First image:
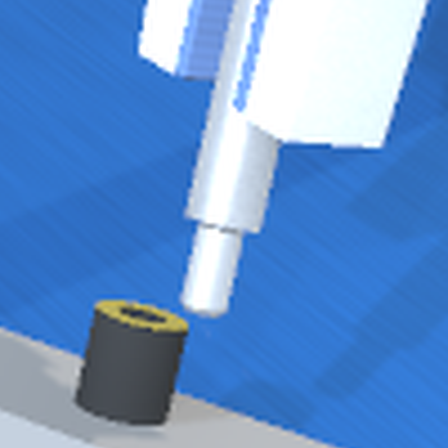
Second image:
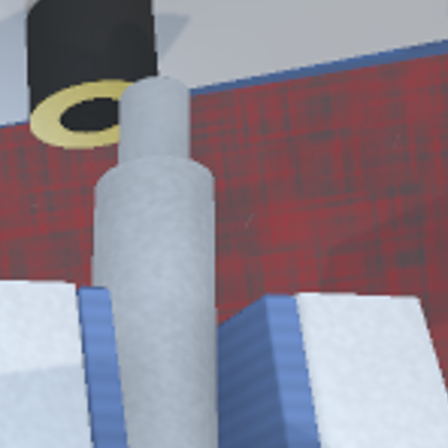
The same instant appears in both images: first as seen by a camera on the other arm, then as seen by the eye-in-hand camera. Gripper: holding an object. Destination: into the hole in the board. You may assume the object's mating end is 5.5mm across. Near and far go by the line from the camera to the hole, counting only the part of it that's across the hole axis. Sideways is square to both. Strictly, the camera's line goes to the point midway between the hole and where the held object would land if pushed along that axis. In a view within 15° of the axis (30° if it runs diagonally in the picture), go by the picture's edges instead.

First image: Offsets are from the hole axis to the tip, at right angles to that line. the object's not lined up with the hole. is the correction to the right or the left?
to the left

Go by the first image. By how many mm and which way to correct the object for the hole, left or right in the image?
7 mm left

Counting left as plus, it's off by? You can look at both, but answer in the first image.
-7 mm

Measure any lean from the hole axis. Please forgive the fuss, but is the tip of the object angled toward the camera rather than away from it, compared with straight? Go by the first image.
Yes

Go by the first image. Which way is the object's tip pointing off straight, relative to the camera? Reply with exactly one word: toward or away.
toward

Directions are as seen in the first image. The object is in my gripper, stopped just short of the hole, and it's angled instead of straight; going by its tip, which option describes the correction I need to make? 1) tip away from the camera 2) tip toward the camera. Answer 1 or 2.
1

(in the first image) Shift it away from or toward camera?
Toward

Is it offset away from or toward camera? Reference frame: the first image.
Away

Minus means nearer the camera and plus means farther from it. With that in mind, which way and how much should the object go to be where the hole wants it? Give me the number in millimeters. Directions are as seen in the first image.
-2 mm
